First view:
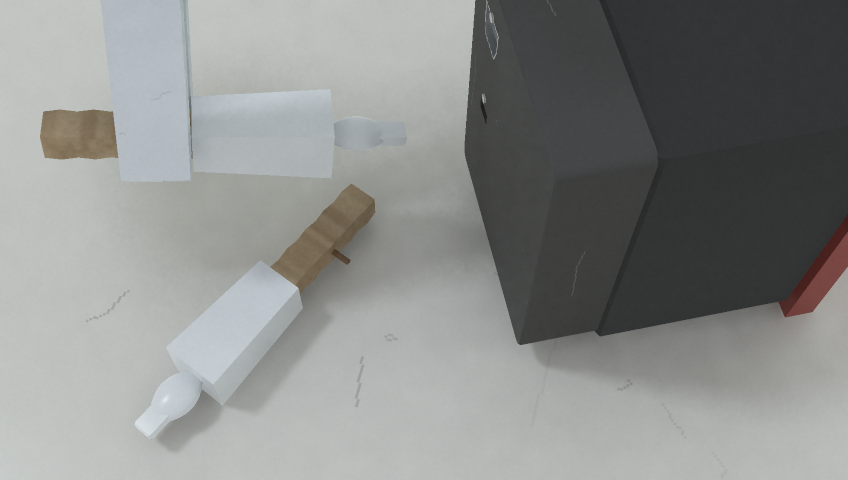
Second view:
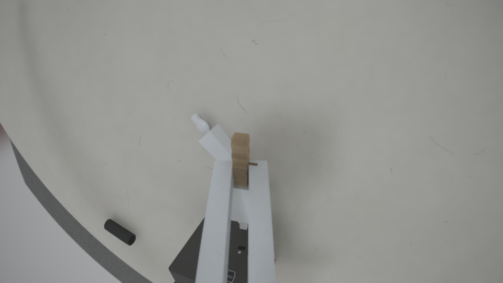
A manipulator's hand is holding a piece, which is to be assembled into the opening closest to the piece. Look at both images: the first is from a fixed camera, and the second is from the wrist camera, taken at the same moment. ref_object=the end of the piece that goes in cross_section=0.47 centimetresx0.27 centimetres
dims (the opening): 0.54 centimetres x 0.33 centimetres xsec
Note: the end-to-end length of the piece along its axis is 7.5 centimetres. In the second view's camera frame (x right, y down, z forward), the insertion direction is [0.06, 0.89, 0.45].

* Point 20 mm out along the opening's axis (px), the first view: (392, 126)
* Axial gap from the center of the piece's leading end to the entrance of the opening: 17.2 mm
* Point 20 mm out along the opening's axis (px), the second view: (239, 229)
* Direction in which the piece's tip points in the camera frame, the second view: [0.00, 0.81, 0.58]

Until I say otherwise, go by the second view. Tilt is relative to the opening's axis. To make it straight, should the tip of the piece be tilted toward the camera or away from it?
The tip should be tilted 10° toward the camera.

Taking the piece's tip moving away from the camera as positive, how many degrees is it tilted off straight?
10°

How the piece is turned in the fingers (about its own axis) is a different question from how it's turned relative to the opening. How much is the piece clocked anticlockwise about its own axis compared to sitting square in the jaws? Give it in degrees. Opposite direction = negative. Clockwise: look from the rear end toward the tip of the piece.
-12
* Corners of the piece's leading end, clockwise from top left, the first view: (404, 123), (406, 136), (405, 144), (403, 130)
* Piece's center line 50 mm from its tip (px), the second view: (241, 175)
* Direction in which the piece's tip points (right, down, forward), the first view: [0.98, -0.02, 0.17]
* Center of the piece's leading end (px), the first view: (404, 133)
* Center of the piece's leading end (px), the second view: (243, 227)
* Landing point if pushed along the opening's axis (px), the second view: (245, 243)
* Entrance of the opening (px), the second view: (241, 247)
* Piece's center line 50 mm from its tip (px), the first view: (170, 134)
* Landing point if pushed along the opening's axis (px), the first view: (481, 120)
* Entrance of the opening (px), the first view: (483, 110)

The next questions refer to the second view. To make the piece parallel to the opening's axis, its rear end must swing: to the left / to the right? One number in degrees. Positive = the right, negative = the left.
-2

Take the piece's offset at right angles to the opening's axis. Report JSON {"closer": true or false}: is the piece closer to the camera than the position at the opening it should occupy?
{"closer": false}

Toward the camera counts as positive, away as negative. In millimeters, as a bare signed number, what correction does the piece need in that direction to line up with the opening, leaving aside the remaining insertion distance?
4.0

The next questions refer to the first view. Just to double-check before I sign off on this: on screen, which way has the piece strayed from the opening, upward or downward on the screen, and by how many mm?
Downward, 2.0 mm

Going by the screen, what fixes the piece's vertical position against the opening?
Bring it higher
